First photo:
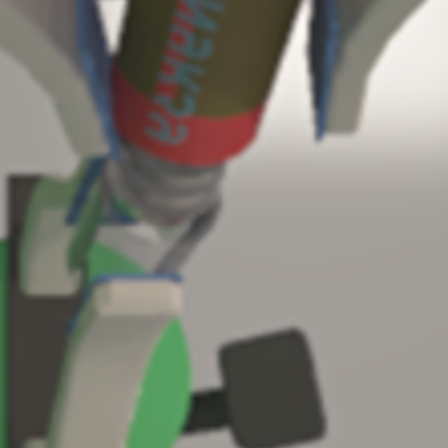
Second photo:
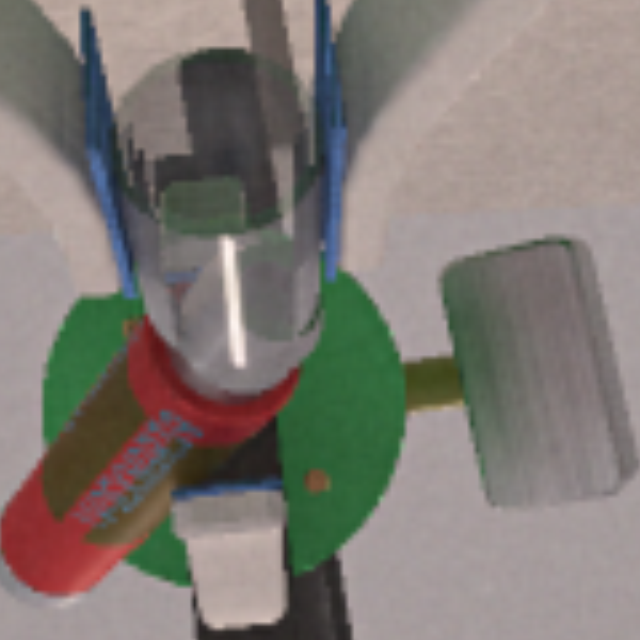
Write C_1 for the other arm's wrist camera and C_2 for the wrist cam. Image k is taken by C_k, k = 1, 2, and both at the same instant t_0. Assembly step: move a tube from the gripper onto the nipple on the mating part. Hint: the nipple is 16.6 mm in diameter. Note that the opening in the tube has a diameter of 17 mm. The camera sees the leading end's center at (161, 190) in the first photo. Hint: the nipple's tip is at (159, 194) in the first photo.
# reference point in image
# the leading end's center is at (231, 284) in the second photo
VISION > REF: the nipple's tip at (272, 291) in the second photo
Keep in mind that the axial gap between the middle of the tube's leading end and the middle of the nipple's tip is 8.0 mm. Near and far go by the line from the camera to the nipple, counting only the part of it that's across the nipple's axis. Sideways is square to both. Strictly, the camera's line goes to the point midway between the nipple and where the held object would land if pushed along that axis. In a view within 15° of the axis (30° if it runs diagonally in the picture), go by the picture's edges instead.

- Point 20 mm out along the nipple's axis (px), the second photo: (338, 216)
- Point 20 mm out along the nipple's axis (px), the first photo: (134, 281)
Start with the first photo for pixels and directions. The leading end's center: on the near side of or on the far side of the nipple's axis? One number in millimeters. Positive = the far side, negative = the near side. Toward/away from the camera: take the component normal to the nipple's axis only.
9.0
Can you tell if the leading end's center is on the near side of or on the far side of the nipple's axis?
Far side
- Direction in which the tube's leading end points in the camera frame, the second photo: [-0.02, 0.41, 0.91]
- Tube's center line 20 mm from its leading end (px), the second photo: (223, 205)
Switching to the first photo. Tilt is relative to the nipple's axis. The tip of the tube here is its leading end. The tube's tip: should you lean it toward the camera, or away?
away
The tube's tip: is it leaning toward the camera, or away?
toward
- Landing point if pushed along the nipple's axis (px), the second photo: (208, 312)
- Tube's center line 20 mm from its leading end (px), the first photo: (136, 233)
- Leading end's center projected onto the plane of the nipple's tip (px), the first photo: (171, 154)
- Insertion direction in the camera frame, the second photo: [-0.38, 0.42, 0.82]
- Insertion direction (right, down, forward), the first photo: [0.28, -0.72, -0.64]
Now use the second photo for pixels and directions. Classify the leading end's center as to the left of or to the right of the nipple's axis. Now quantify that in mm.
4.3 mm left
